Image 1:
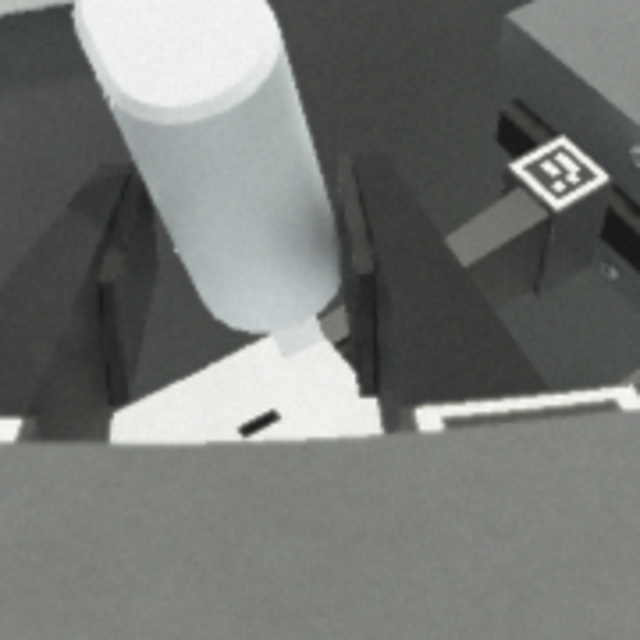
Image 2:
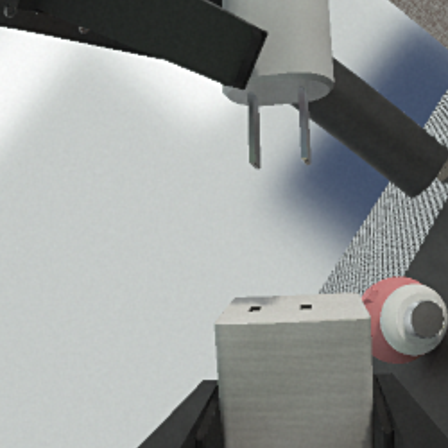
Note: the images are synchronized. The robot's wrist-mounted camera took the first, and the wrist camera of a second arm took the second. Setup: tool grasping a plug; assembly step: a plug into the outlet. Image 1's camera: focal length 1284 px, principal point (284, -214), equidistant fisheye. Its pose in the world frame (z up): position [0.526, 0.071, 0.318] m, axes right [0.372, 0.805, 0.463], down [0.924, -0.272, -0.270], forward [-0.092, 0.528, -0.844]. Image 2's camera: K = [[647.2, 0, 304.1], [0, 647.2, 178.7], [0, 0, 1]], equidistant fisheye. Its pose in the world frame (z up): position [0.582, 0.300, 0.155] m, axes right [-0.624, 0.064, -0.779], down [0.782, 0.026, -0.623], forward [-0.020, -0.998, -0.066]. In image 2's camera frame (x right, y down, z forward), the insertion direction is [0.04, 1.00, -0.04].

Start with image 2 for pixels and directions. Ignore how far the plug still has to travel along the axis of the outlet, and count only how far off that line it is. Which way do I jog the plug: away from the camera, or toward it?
away

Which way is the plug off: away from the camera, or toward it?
toward

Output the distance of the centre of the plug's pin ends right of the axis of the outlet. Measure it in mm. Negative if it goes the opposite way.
1.6

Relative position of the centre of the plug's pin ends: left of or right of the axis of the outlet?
Right
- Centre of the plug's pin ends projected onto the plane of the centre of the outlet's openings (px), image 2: (287, 309)
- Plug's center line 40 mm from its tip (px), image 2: (275, 17)
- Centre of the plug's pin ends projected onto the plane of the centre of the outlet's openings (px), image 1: (290, 434)
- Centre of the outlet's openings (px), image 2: (280, 307)
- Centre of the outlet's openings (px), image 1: (279, 450)
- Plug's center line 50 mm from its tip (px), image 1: (202, 104)
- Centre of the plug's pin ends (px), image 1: (283, 314)
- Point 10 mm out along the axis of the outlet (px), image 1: (277, 420)

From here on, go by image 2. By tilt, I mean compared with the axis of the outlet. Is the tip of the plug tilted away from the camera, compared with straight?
No

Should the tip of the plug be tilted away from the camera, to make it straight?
Yes

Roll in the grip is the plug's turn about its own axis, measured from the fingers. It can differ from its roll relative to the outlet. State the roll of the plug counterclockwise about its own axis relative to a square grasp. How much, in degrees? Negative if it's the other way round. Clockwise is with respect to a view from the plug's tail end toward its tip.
23
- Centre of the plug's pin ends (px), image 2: (280, 164)
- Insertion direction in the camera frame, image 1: [0.03, 0.85, 0.52]

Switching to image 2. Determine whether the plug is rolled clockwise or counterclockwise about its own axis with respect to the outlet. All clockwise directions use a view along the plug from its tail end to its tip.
Clockwise
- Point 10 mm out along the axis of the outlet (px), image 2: (278, 268)

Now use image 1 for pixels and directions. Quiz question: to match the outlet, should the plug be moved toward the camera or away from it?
Toward it

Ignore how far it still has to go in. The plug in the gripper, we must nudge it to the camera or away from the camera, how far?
To the camera, 3.1 mm.
